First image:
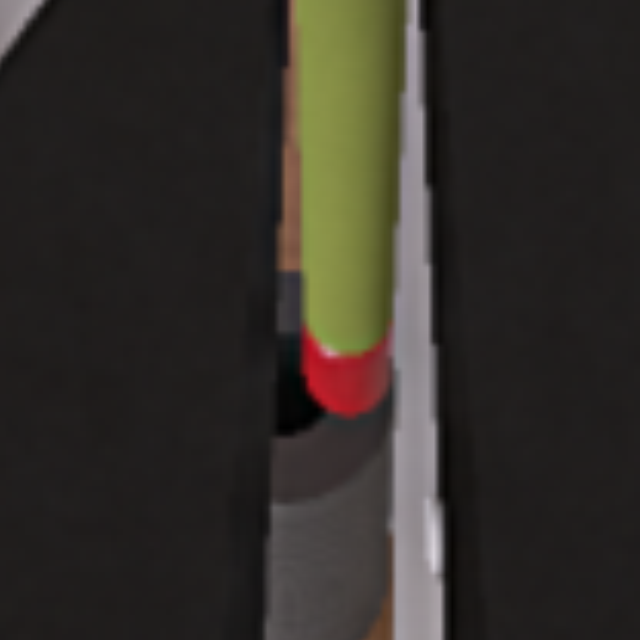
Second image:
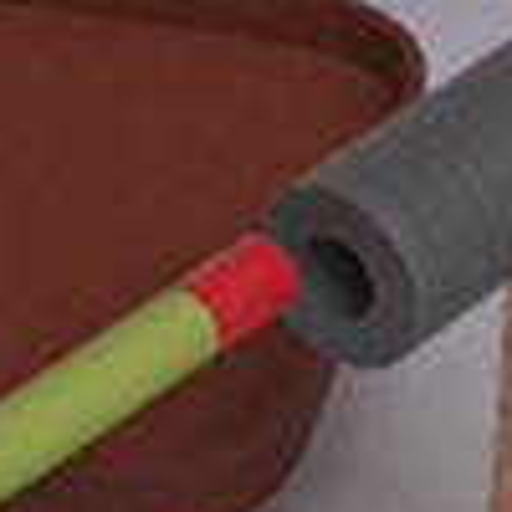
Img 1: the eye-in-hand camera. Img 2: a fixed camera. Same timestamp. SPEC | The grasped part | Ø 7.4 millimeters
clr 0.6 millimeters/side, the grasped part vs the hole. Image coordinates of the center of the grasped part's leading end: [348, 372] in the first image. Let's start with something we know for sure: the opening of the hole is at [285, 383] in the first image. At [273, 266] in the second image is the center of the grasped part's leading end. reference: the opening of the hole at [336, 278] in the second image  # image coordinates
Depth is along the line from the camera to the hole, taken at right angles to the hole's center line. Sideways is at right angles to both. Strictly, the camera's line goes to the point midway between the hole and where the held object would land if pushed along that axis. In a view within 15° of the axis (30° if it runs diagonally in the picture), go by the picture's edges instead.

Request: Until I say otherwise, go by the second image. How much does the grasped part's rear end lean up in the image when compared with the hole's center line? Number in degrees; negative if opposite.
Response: 0

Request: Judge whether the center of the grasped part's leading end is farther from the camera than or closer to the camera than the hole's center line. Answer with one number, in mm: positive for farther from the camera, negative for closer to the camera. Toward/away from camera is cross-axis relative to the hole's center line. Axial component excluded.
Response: 4

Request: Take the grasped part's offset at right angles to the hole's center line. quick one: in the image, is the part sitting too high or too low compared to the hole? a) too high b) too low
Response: a

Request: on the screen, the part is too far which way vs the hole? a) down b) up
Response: b
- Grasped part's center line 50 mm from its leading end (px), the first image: [351, 62]
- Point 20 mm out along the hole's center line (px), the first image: [279, 278]
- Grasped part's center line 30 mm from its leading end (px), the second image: [59, 411]
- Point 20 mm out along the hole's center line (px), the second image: [199, 374]
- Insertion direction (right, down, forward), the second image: [0.64, -0.43, 0.63]
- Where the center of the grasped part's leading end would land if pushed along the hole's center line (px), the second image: [290, 255]
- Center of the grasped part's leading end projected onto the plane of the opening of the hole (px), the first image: [348, 384]
